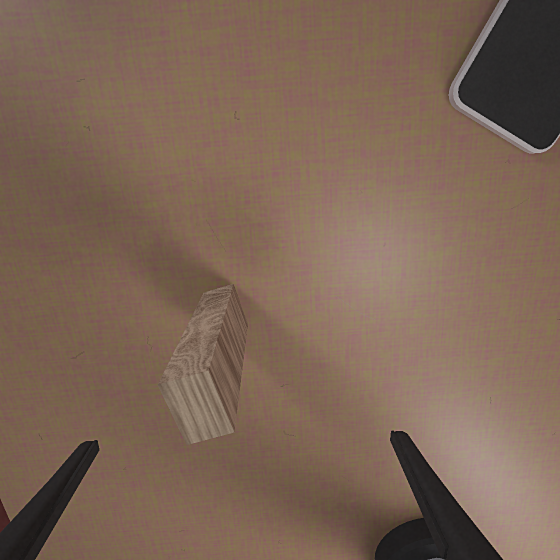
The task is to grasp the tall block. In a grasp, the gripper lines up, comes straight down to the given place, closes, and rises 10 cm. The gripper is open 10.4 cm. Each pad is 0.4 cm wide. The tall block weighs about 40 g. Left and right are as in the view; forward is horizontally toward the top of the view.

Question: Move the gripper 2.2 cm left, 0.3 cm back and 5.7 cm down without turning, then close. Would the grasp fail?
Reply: No.

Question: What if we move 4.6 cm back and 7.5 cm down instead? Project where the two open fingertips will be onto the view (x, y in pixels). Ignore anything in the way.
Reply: [168, 410] and [341, 405]

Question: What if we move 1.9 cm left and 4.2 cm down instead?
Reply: [98, 377] and [321, 370]
